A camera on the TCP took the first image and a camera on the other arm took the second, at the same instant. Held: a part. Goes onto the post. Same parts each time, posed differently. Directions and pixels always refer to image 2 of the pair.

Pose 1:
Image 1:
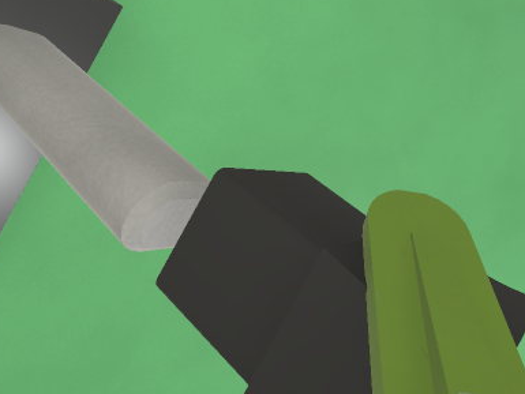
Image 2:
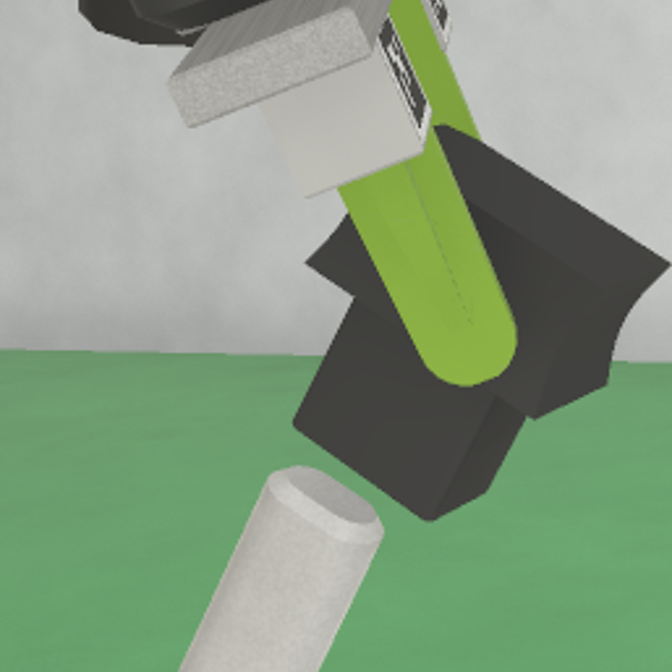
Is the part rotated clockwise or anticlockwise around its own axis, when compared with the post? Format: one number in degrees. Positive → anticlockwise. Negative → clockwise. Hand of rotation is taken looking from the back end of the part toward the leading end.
0

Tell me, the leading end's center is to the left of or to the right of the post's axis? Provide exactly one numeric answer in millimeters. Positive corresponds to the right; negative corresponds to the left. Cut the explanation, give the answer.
5.4

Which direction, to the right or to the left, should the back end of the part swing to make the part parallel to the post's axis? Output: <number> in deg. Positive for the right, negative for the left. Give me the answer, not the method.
-2
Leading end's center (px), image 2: [390, 459]

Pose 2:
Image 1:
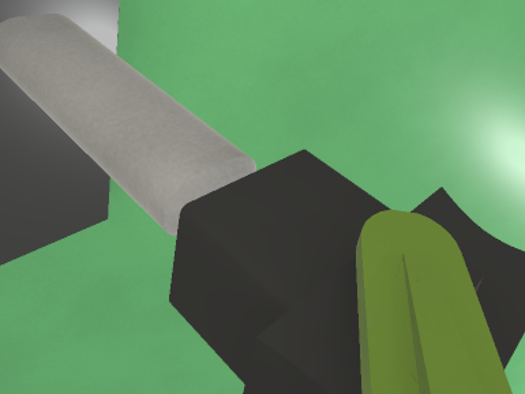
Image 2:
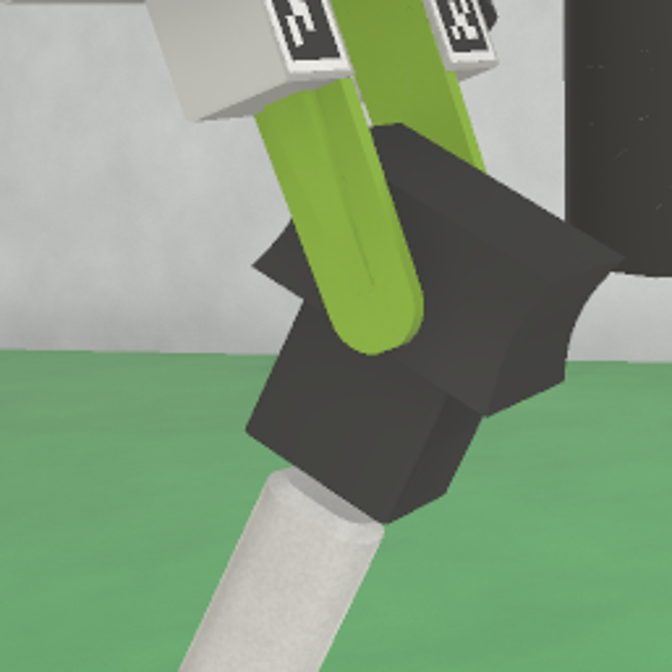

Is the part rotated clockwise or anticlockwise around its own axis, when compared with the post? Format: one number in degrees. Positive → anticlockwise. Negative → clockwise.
0

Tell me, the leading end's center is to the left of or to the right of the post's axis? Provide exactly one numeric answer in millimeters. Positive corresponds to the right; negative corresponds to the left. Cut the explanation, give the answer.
0.0

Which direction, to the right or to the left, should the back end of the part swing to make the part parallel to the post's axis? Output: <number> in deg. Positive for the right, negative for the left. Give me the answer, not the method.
0
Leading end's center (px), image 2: [346, 463]

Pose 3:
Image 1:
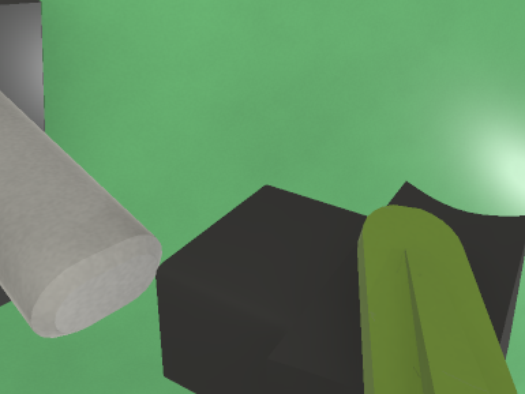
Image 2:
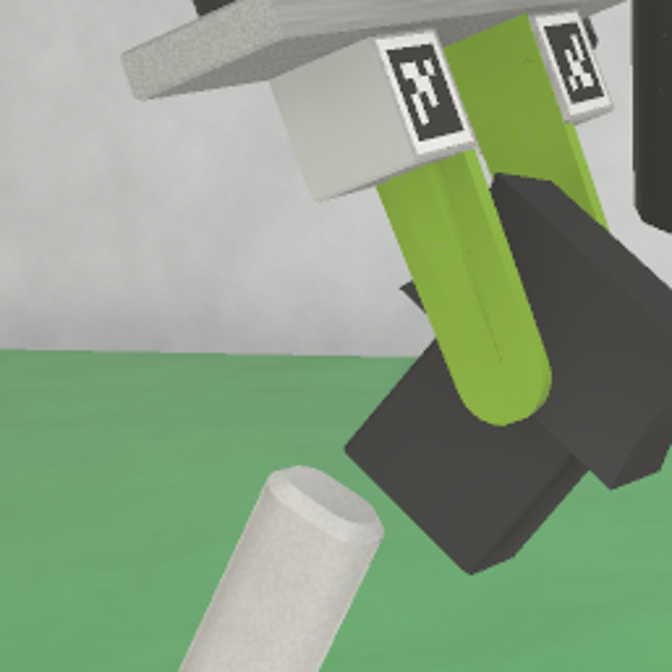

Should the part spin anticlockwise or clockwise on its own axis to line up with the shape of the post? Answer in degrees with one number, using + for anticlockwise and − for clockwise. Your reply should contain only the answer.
0

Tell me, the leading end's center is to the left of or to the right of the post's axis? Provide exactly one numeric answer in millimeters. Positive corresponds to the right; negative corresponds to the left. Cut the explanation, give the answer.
13.0

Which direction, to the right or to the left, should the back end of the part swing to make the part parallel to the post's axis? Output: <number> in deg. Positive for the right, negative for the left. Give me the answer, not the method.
-14
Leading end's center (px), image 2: [429, 504]
